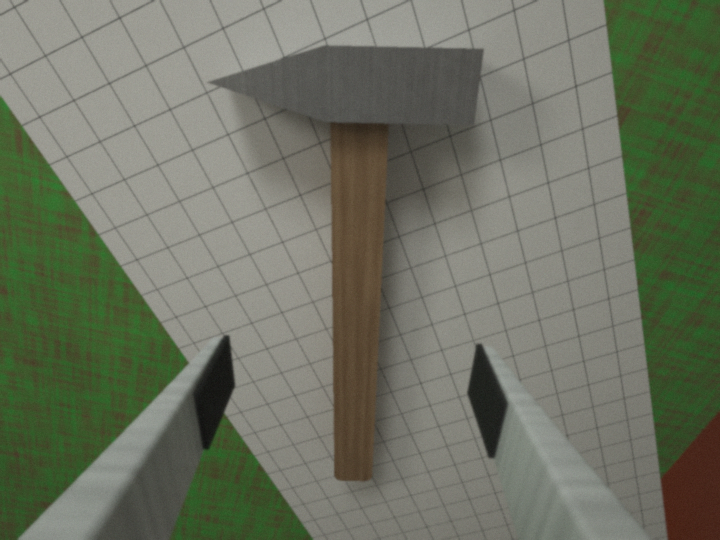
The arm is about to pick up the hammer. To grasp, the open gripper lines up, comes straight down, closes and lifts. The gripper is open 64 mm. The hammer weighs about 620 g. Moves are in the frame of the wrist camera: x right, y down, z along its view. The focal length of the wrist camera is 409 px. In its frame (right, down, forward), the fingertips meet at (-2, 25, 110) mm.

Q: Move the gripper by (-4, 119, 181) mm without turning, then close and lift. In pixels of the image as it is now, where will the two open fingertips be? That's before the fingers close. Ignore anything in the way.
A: (306, 471) and (396, 474)

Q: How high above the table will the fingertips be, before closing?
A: 9 mm

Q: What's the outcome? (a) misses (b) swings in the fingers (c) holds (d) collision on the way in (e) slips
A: e
